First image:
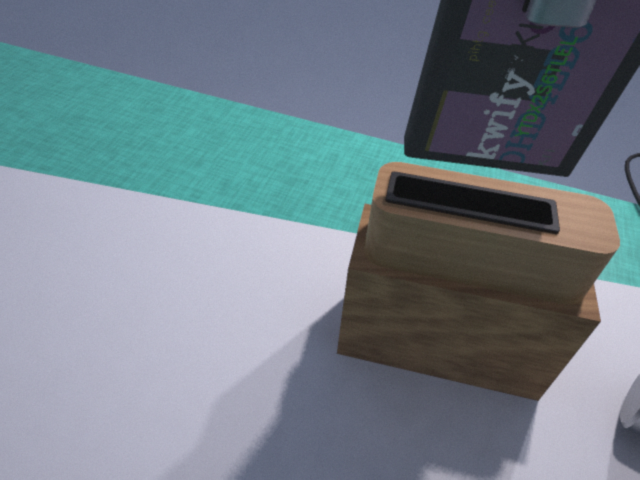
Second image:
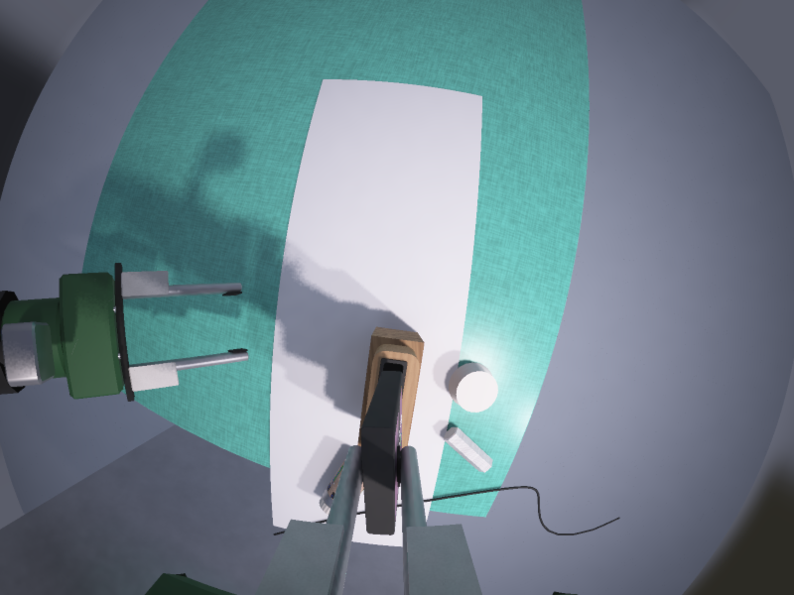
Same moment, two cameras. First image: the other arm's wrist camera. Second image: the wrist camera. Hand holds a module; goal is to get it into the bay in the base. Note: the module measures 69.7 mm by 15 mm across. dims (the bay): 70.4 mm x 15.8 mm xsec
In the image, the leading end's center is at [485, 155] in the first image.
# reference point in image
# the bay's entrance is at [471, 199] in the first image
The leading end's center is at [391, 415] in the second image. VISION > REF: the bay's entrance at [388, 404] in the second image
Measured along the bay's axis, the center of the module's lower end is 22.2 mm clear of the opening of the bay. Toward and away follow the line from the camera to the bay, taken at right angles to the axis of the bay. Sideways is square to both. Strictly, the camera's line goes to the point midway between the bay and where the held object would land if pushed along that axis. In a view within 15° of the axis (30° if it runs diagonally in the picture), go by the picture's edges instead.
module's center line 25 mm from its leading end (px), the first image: [506, 107]
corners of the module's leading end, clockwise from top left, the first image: [403, 134], [562, 154], [570, 178], [403, 157]
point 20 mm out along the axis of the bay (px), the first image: [483, 164]
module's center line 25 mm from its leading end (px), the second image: [389, 430]
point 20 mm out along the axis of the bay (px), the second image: [387, 413]
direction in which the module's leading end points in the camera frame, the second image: [0.06, -0.05, 1.00]
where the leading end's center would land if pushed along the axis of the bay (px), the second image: [392, 405]
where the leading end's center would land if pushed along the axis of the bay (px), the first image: [471, 194]
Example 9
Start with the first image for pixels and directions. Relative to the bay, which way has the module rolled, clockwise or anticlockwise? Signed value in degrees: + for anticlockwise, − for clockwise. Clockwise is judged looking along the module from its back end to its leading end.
+8
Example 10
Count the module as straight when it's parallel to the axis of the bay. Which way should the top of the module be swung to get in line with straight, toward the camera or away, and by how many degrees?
Away from the camera, 3°
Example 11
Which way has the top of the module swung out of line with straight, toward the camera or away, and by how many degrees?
Toward the camera, 3°
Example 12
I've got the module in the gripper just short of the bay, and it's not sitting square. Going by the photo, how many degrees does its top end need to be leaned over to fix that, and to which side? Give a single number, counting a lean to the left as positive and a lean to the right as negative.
4°
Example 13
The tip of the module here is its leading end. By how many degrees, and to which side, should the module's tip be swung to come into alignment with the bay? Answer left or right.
4 degrees, right
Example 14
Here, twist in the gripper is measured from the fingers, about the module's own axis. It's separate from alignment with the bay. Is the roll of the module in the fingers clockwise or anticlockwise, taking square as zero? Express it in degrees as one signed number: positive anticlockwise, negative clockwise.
0
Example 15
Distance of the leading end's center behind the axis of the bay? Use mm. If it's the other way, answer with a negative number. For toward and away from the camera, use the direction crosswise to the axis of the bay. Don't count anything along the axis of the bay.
+3.1
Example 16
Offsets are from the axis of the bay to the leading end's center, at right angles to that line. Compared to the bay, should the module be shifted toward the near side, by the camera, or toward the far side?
Toward the near side, 3.1 mm.
